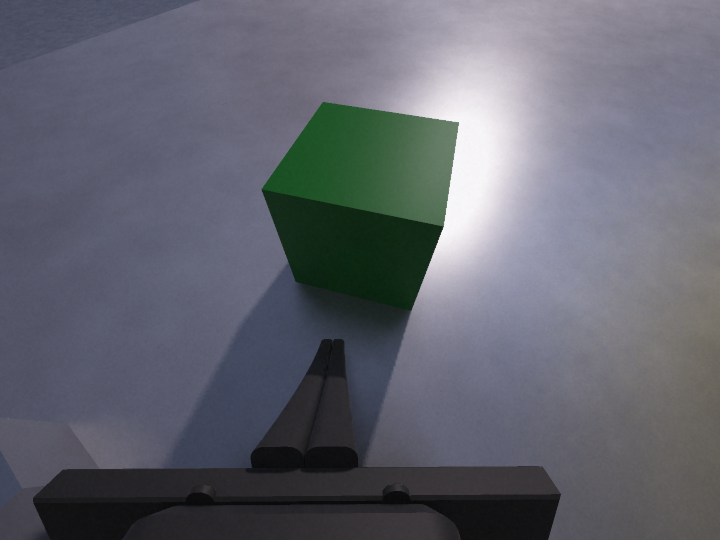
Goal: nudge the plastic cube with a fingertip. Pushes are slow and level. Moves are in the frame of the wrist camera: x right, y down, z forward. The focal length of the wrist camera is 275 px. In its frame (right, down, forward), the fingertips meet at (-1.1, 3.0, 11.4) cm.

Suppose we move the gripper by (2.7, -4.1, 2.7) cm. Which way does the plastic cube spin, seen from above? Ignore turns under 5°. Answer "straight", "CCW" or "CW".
CCW

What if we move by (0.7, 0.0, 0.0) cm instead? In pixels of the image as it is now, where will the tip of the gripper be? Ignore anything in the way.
(350, 342)
